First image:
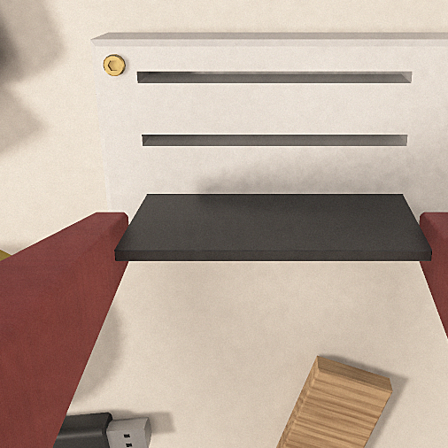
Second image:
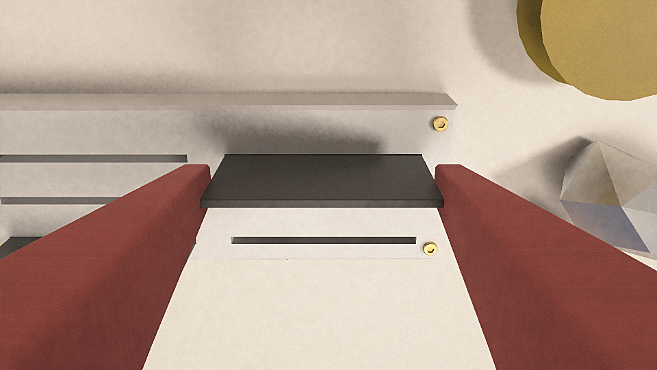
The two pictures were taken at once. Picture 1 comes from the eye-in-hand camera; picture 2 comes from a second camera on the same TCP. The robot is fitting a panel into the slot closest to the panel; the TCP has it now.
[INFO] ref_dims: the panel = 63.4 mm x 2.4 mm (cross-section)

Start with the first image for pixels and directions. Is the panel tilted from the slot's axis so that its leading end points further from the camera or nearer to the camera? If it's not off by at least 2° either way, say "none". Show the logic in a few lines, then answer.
Leading end at (274, 198)
30 mm back along its center line: (273, 245)
If it were straight, that would be at (273, 245)
The difference has a component of 0.2 px nearer to the camera
At about 4.44 px/mm, that's 0.2 / 4.44 = 0.0 mm
Its rear end leans asin(0.0 / 30) = 0° that way
=> none

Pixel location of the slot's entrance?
(274, 199)

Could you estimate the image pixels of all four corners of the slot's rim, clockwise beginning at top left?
(146, 193), (403, 193), (402, 204), (147, 204)

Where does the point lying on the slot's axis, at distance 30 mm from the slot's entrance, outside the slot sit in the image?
(273, 245)

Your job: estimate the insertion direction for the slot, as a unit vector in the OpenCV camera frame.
[0.00, -0.38, 0.93]

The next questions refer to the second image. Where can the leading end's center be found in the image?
(323, 158)

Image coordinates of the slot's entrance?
(323, 158)

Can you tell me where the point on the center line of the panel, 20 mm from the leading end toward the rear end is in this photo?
(322, 181)

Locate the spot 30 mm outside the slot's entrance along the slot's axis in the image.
(322, 194)

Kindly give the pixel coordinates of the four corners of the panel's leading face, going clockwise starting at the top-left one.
(225, 155), (420, 155), (420, 162), (226, 162)

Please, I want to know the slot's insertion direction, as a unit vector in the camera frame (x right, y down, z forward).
[0.00, -0.37, 0.93]

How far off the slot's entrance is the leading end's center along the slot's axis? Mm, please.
0.2 mm

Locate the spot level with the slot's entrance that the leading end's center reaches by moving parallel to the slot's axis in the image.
(323, 158)

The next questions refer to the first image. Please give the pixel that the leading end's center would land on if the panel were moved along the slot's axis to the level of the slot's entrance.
(274, 198)
